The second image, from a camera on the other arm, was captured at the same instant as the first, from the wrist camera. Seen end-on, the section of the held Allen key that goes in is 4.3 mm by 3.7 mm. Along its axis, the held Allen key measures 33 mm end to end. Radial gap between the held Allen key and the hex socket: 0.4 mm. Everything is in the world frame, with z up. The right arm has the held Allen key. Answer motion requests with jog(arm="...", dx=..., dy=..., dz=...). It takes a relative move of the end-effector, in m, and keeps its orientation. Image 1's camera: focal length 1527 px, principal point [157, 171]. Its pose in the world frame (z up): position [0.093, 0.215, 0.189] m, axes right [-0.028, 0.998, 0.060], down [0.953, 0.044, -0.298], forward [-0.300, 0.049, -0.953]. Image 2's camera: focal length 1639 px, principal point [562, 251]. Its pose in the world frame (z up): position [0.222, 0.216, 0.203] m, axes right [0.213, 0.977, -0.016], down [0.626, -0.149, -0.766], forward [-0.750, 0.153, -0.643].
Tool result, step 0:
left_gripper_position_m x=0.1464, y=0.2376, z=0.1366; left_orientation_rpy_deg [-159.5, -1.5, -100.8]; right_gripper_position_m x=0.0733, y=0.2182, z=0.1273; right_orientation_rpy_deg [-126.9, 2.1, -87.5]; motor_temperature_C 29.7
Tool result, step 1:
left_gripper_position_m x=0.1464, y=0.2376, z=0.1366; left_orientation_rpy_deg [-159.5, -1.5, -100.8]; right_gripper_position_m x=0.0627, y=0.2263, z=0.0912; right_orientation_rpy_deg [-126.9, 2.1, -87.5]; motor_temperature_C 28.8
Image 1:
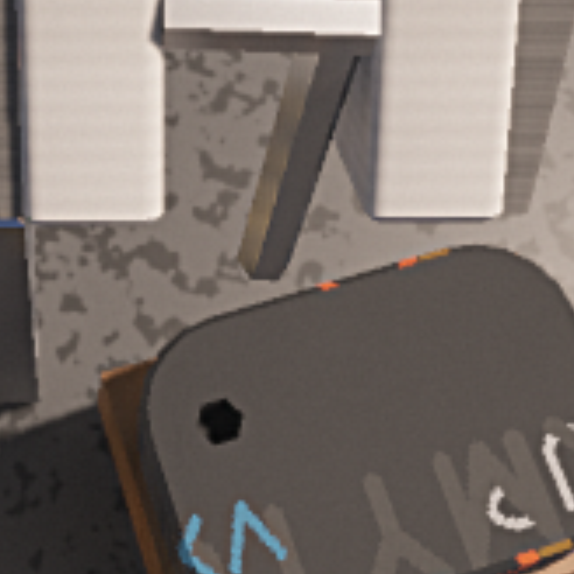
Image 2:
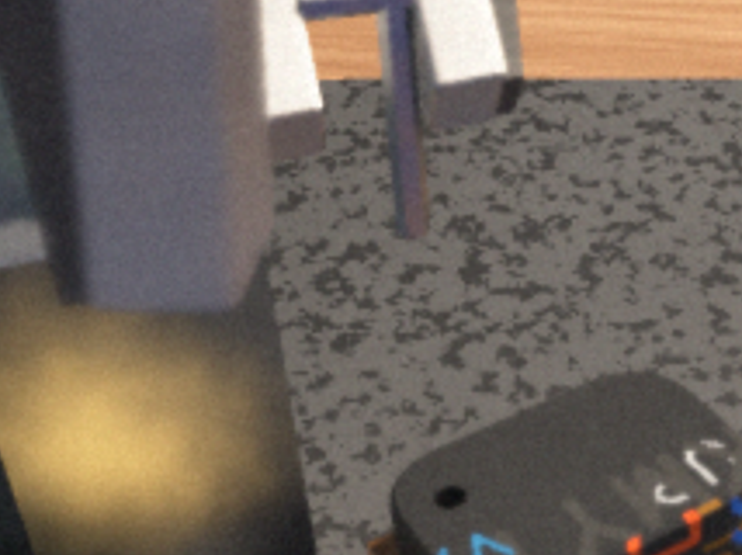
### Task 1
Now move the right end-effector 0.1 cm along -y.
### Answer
jog(arm="right", dx=0.0000, dy=-0.0010, dz=0.0000)
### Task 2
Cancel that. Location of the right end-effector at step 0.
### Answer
x=0.0733, y=0.2182, z=0.1273
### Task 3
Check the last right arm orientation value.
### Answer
[-126.9, 2.1, -87.5]
